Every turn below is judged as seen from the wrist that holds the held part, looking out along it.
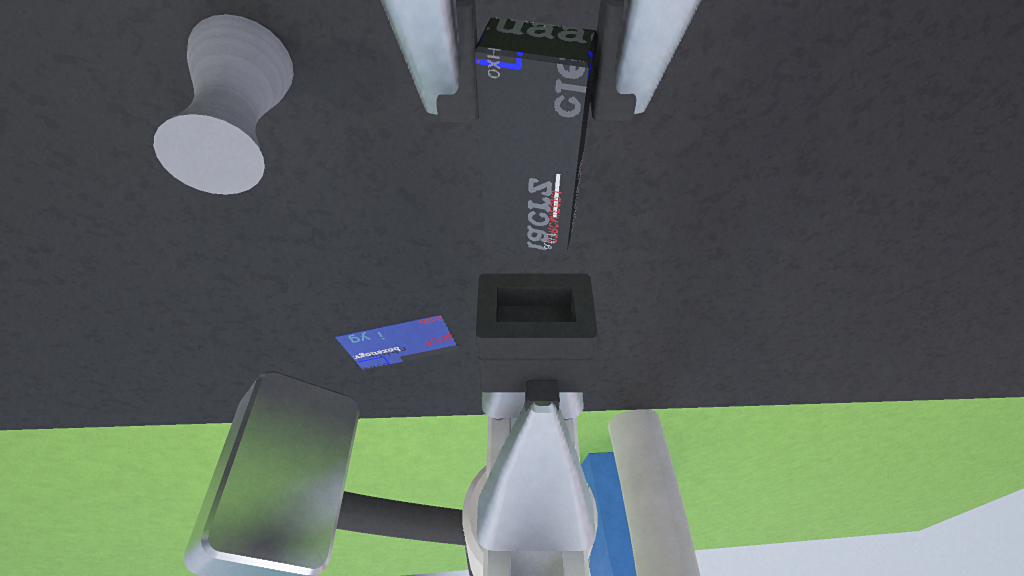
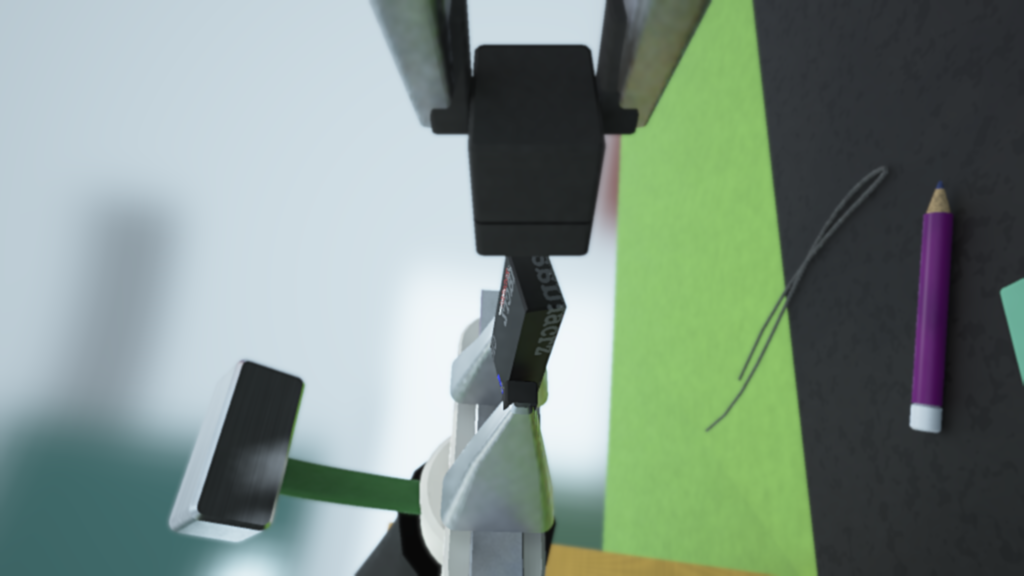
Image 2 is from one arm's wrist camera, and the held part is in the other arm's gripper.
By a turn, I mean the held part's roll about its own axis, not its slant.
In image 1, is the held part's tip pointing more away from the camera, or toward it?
Away
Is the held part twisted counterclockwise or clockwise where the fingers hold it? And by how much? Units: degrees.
14 degrees clockwise
